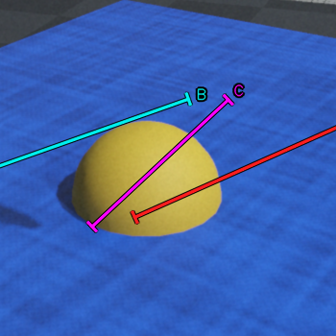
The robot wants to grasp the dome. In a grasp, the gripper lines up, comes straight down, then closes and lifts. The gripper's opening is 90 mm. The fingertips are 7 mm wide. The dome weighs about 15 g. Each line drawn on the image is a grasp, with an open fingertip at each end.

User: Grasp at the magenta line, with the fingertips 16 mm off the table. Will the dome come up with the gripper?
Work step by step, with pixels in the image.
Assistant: Open fingertips: [92, 226] and [228, 99]
Way in: clear.
The fingers overlap it by 6 mm from their tips.
They meet a corner or a slope.
That's too steep for friction to hold.
Answer: No
